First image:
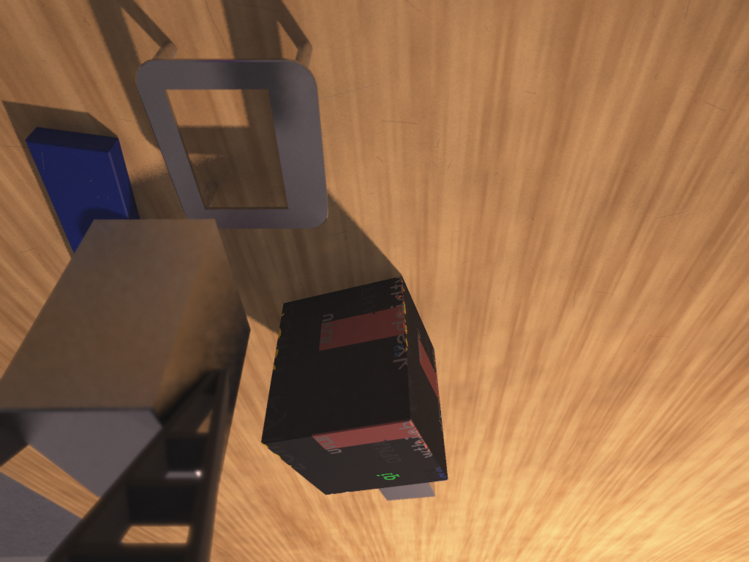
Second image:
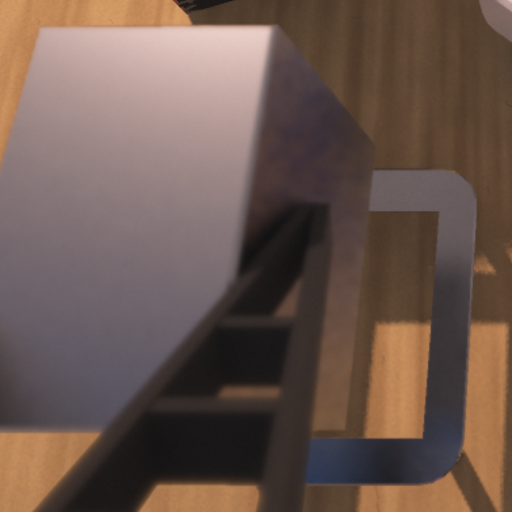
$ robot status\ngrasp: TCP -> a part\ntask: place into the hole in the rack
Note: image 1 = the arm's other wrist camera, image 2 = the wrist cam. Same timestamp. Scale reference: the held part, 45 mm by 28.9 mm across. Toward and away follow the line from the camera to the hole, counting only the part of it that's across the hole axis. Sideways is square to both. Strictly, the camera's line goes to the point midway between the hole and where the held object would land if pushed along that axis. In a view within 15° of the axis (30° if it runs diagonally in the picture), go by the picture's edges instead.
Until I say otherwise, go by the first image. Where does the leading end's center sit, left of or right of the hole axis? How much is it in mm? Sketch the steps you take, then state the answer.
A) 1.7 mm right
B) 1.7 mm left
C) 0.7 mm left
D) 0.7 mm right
Leading end at [182, 280], hole at [233, 155]
Gap along the axis ≈ 61.0 mm
Pushed straight in, it lands at [227, 155]
Its miss has a component of 4.9 px left
Scale that way ≈ 2.95 px/mm
Offset = 4.9 / 2.95 = 1.7 mm
So: B
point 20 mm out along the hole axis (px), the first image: [221, 189]
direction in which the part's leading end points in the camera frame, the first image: [-0.01, -0.74, 0.67]
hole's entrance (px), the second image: [358, 319]
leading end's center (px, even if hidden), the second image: [274, 279]
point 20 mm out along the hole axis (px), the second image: [333, 308]
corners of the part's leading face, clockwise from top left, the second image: [213, 150], [373, 149], [342, 425], [161, 425]
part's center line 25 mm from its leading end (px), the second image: [210, 250]
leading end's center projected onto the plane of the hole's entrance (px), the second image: [366, 319]
